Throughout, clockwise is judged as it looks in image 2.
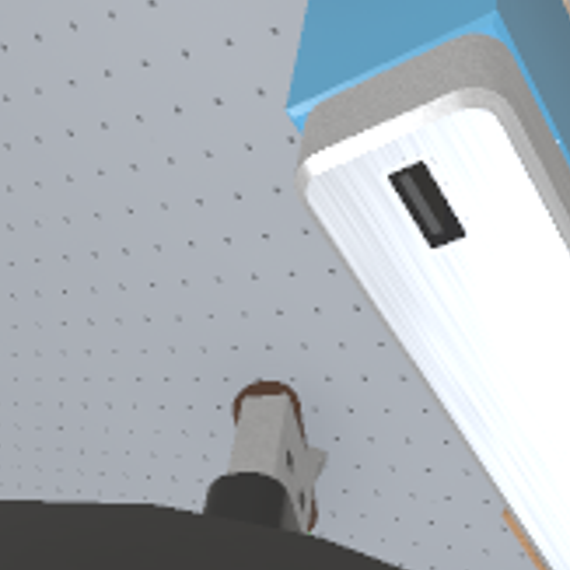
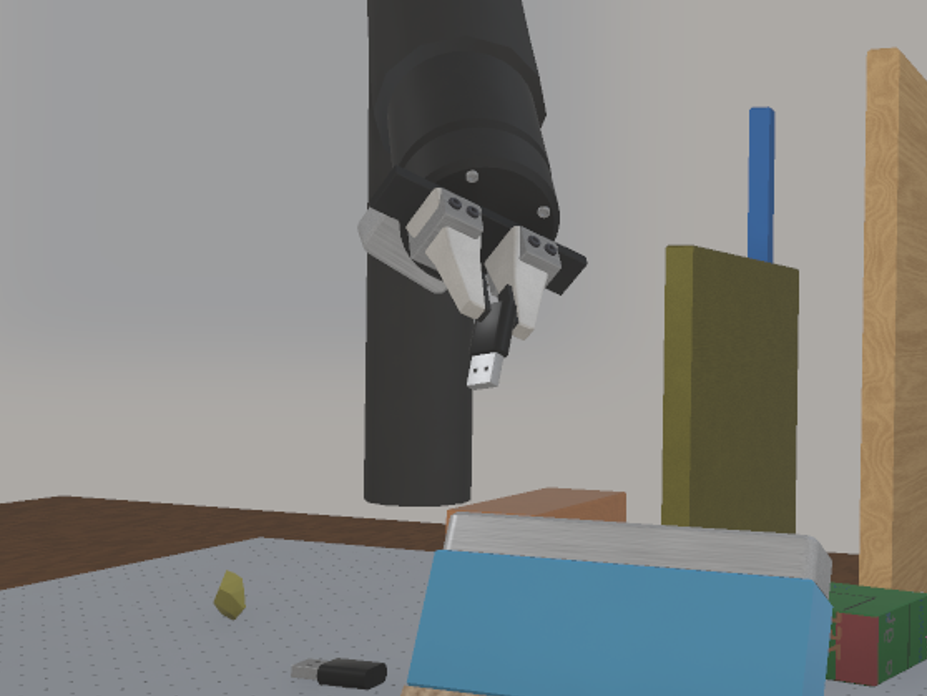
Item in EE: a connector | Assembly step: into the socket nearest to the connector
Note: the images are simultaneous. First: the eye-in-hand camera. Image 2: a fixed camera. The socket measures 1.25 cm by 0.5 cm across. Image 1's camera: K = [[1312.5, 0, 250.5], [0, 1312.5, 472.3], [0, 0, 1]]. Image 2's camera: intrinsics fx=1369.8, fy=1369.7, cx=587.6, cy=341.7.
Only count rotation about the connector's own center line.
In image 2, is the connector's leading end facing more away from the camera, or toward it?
Toward
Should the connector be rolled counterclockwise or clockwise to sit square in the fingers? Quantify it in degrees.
Counterclockwise, 16°
